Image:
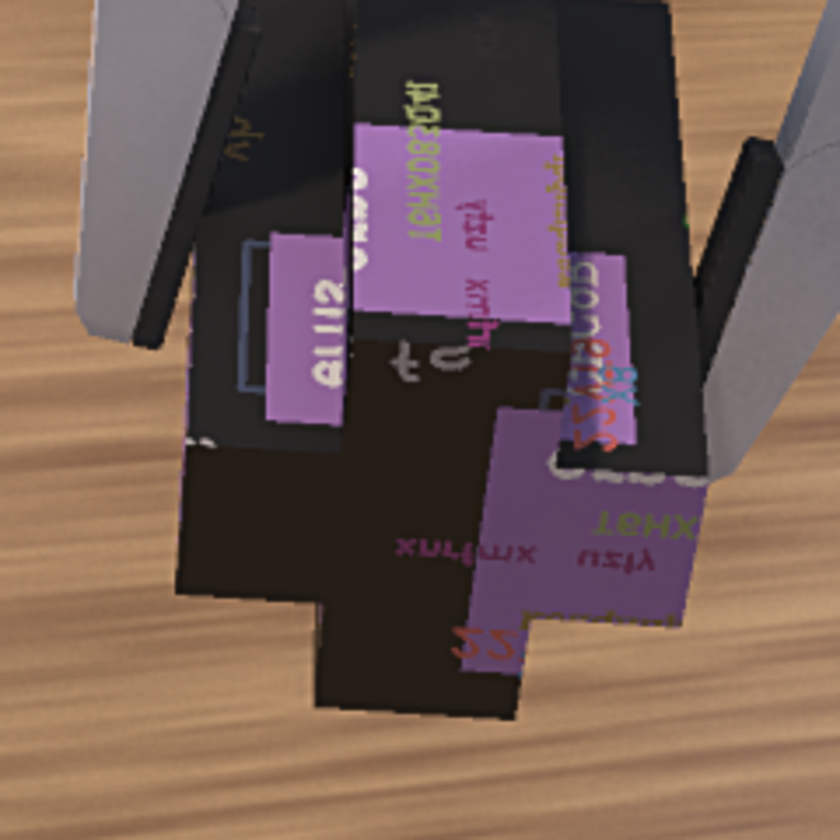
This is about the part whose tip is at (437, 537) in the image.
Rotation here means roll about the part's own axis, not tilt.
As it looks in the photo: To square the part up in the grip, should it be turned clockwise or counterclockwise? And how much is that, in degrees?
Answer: 13.4 deg clockwise

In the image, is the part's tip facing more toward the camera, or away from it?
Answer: toward

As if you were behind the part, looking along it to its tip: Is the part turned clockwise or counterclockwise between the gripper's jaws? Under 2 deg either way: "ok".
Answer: clockwise
